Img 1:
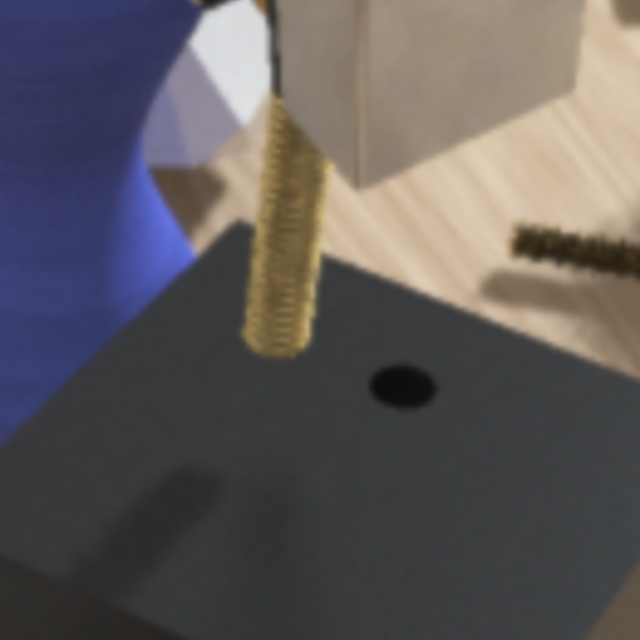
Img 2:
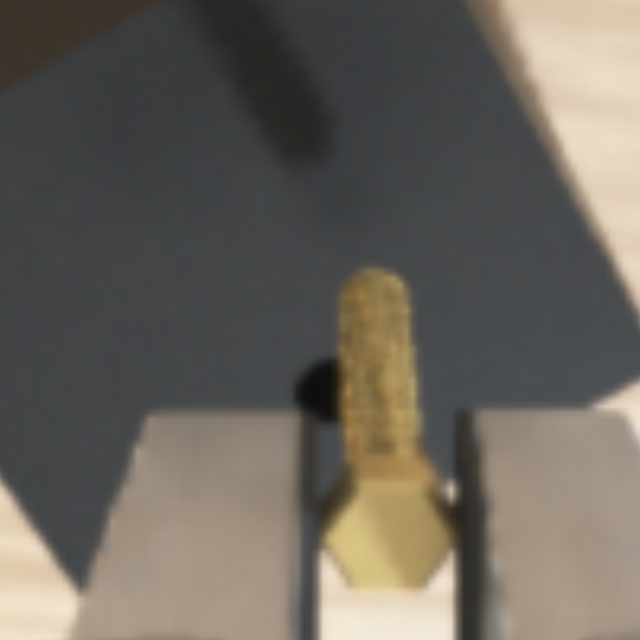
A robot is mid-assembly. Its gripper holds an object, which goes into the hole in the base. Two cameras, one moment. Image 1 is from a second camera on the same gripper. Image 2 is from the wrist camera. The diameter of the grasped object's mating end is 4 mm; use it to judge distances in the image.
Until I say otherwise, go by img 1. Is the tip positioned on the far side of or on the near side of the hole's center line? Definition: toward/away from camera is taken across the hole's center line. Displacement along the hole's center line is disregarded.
near side

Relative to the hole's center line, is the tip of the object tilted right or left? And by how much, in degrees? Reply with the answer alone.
left, 3°

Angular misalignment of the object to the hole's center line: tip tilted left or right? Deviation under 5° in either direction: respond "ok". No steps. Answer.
ok

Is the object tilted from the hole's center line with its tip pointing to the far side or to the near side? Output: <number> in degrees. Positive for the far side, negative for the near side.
5

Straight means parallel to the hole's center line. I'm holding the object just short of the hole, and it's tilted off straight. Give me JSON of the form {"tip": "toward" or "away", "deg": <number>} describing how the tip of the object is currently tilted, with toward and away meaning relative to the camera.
{"tip": "away", "deg": 5}
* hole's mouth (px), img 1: (403, 387)
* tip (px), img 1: (276, 337)
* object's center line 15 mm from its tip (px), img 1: (299, 145)
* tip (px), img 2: (372, 300)
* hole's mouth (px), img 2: (331, 391)
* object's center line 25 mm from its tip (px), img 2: (387, 515)
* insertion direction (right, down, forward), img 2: [-0.11, -0.48, 0.87]
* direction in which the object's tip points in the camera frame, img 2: [0.00, -0.48, 0.88]
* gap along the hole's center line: 6 mm
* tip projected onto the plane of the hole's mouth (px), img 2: (357, 255)
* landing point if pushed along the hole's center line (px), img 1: (272, 415)

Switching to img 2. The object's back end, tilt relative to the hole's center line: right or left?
left
